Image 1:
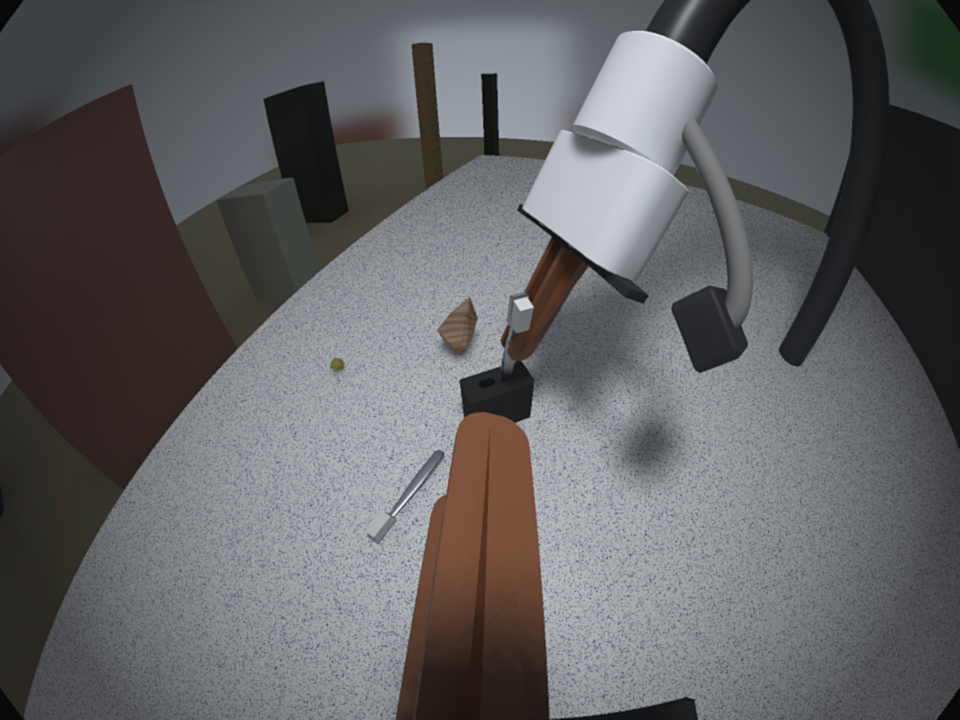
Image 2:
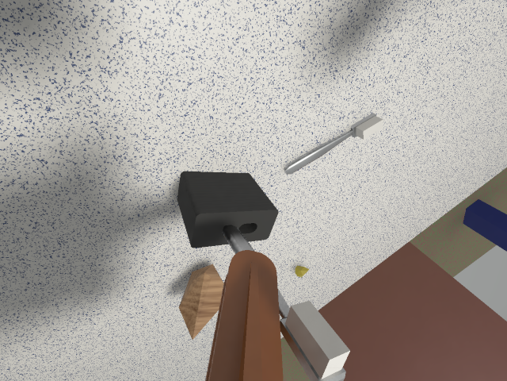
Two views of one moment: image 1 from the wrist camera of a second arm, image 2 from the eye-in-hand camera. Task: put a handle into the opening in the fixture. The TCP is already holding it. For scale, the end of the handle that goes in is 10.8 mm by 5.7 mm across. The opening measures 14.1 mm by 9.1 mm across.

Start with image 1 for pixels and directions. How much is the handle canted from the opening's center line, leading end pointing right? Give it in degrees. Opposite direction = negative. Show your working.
Leading end at (505, 379)
50 mm back along its center line: (511, 341)
If it were straight, that would be at (506, 333)
The difference has a component of 5.3 px right
At about 1.4 px/mm, that's 5.3 / 1.4 = 3.8 mm
Its rear end leans asin(3.8 / 50) = 4° that way, so its leading end points left
=> -4

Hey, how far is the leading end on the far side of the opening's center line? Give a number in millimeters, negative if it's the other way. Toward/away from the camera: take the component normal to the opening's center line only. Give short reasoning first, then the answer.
Image 1: leading end at (505, 379), opening at (487, 383)
Image 2: leading end at (228, 227), opening at (247, 228)
Let g be the gap along the axis, d the offset away from image 1's camera, and s the offset to the right in image 1
s ≈ 15.0 mm
In image 1 it looks 2.4 mm out along the axis: 0.66 g + 0.75 d - 0.03 s = 2.4
In image 2 it looks -10.5 mm across the axis (right is positive): -0.86 d - 0.51 s = -10.5
Solving: g = 0.6 mm, d = 3.3 mm
=> 3.3

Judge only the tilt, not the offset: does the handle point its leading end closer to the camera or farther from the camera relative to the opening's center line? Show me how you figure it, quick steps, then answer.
If it were straight, the handle would be seen about 42° from end-on
It's seen about 33° from end-on
Its rear end leans 42 - 33 = 9° closer to the camera, so its leading end points farther from the camera
=> Farther
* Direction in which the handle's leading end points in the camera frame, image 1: [-0.03, 0.58, 0.81]
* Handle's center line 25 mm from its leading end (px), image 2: (243, 251)
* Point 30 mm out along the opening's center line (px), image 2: (267, 262)
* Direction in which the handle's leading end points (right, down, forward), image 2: [-0.43, -0.40, 0.81]
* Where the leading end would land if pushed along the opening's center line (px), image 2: (227, 227)
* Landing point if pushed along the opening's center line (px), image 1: (505, 379)
